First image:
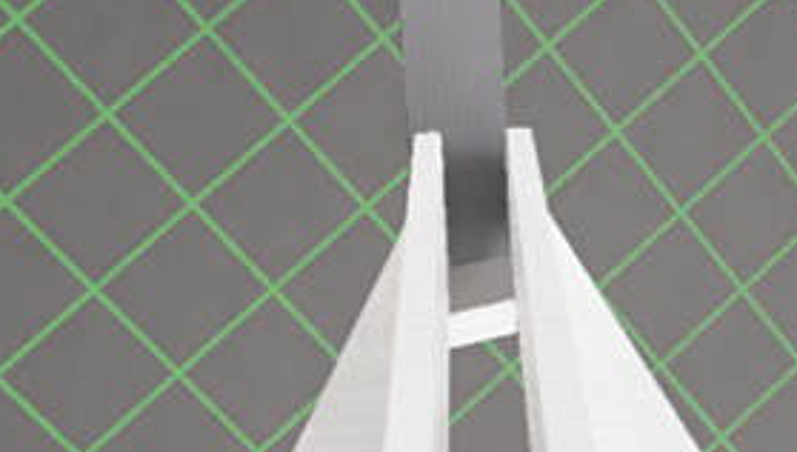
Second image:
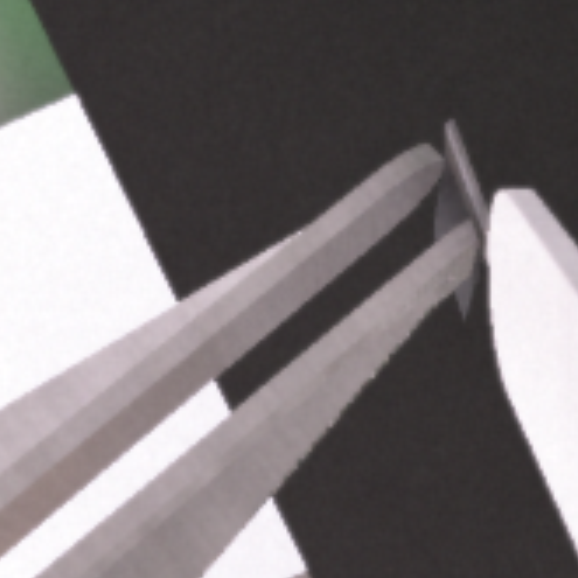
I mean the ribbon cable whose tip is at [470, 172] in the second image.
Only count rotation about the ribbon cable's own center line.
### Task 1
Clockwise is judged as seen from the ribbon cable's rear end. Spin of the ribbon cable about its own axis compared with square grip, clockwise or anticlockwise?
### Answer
anticlockwise
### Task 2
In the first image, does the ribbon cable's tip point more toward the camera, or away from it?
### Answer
away
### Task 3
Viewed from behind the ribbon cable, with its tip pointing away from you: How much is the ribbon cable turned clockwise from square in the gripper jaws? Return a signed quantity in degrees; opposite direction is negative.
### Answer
-22.3
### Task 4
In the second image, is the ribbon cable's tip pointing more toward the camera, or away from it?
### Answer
toward
